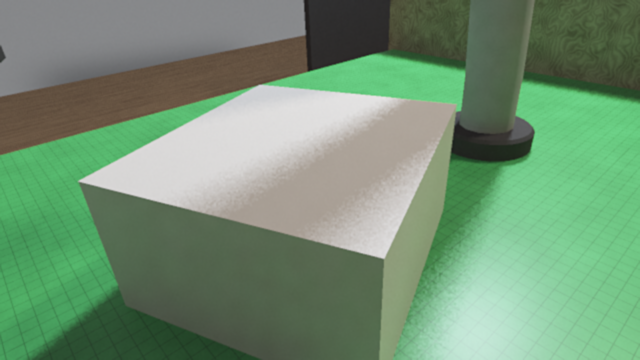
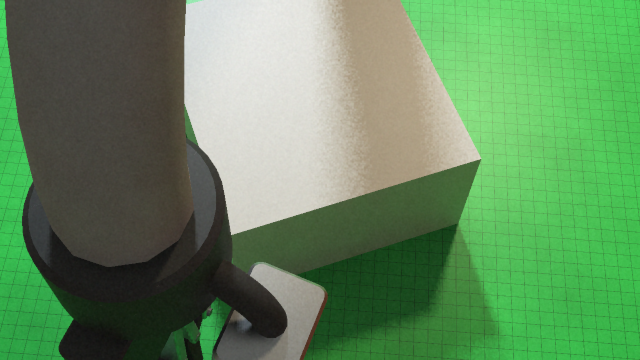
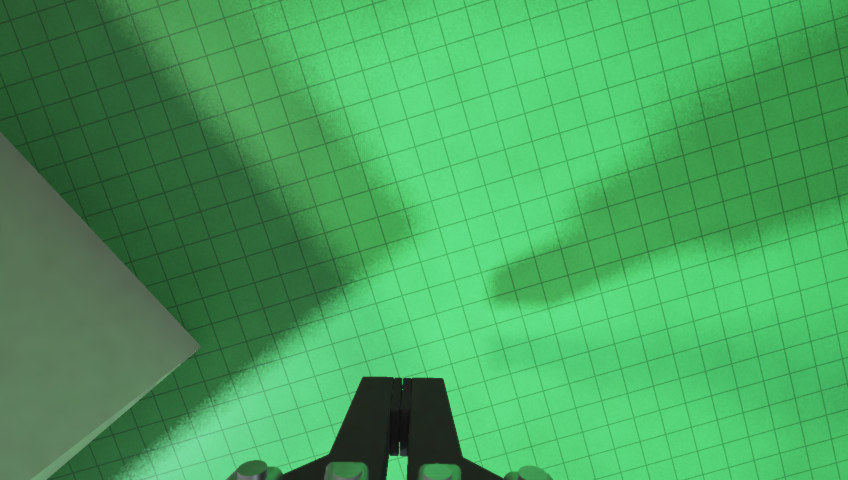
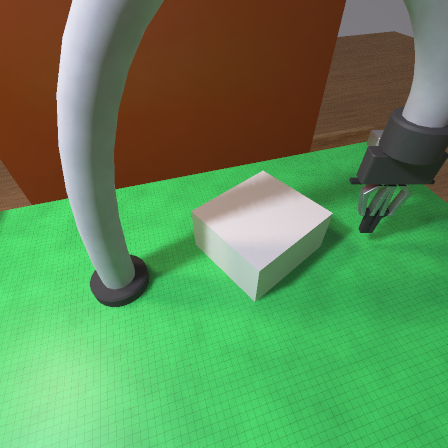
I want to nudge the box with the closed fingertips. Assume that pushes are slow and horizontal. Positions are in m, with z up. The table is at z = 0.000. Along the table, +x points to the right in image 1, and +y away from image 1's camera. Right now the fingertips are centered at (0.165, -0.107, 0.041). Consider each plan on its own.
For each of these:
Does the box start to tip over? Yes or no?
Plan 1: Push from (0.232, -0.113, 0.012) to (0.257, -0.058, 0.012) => No
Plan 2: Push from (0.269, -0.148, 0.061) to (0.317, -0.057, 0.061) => No
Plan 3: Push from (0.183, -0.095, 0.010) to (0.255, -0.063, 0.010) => No
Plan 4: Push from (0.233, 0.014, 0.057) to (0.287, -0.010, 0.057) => No
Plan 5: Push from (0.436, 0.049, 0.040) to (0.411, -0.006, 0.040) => No
